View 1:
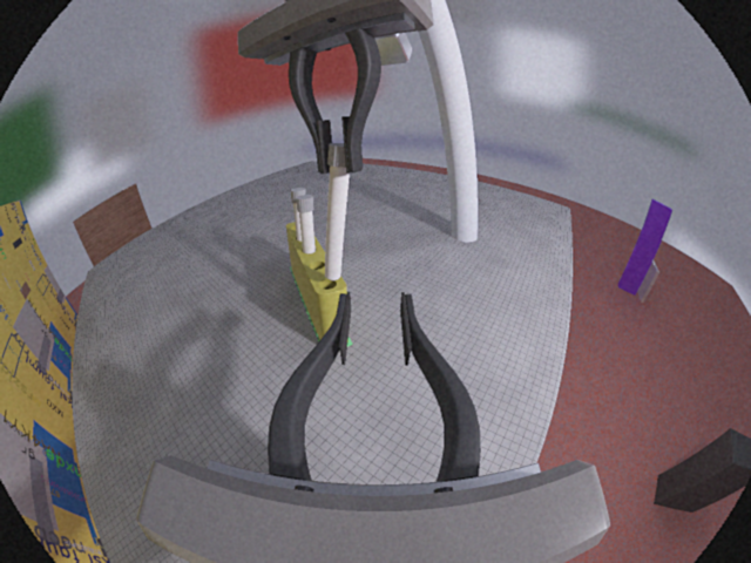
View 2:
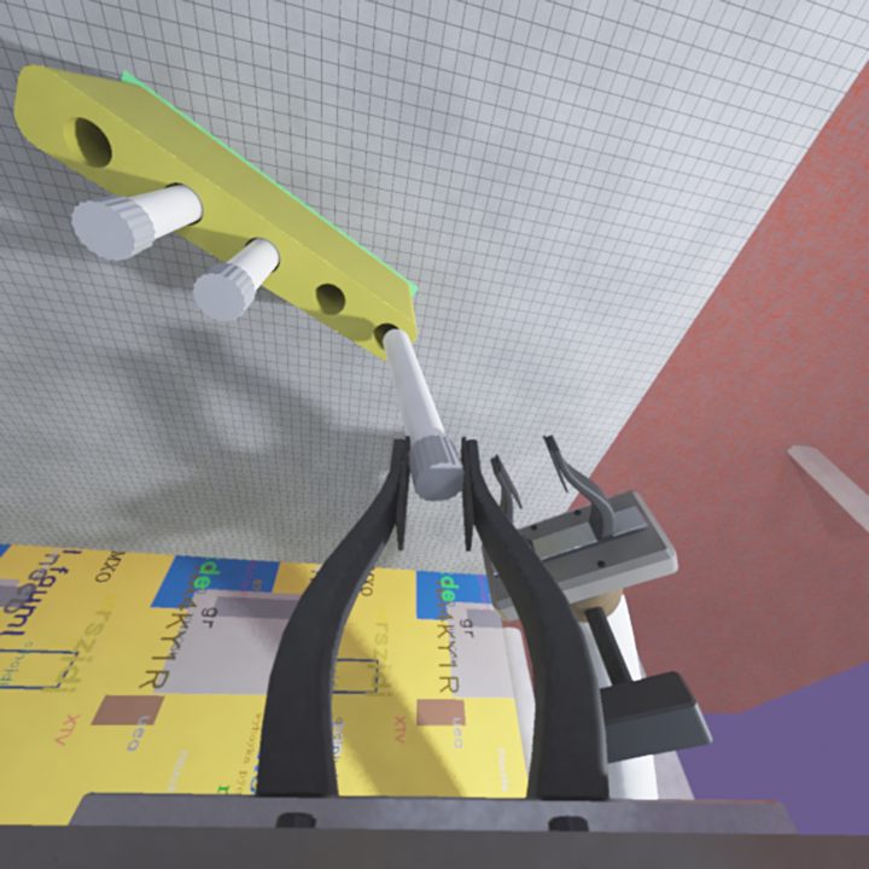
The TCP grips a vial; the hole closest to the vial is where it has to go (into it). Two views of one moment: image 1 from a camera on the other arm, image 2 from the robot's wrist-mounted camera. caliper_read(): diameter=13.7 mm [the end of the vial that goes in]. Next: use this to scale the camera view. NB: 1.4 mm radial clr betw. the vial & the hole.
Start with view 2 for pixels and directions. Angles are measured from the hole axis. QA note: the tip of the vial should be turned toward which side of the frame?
Right
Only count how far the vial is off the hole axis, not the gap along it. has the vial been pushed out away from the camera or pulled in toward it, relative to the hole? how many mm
pulled in toward the camera, 2 mm
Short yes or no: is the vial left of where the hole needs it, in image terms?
No
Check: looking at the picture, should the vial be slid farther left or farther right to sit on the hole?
Farther left
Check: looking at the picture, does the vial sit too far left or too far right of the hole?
Too far right
